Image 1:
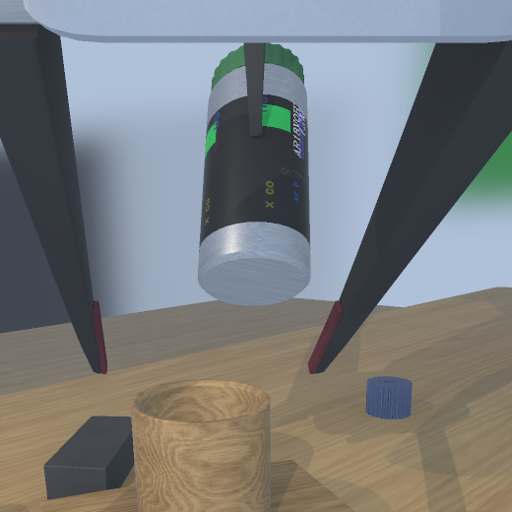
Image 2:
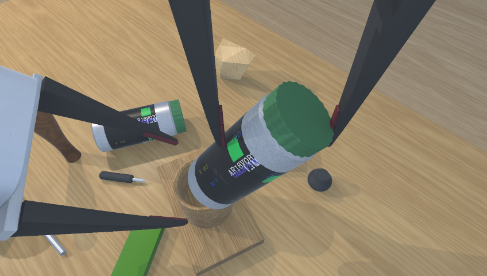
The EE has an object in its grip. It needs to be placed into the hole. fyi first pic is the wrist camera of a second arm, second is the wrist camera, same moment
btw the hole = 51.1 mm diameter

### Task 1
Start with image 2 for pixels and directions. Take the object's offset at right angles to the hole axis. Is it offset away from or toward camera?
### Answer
Toward

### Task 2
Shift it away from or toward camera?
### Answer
Away

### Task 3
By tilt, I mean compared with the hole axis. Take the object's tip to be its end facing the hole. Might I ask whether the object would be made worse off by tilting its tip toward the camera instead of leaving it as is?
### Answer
No

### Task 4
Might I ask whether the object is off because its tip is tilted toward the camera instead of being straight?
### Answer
No

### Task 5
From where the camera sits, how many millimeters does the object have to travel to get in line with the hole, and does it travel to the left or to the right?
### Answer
9.0 mm, to the left

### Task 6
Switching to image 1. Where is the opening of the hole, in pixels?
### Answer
x=199, y=398

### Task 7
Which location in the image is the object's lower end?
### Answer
x=252, y=284

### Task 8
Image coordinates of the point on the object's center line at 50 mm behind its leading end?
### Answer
x=254, y=184

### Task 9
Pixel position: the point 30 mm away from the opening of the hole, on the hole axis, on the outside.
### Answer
x=196, y=328

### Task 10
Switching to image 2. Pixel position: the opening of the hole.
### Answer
x=202, y=181

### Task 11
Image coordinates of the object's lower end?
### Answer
x=212, y=182

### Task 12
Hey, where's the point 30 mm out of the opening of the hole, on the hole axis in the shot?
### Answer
x=198, y=167

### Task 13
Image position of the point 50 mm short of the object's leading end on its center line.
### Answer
x=246, y=157

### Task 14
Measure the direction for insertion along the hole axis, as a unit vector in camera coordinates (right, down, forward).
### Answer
[0.00, 0.56, 0.83]

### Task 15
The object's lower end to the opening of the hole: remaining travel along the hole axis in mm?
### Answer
45.5 mm

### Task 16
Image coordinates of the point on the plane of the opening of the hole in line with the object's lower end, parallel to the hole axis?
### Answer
x=216, y=203

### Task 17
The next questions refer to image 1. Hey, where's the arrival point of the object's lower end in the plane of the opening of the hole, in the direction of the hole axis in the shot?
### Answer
x=254, y=387

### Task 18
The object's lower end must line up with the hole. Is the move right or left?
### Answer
left
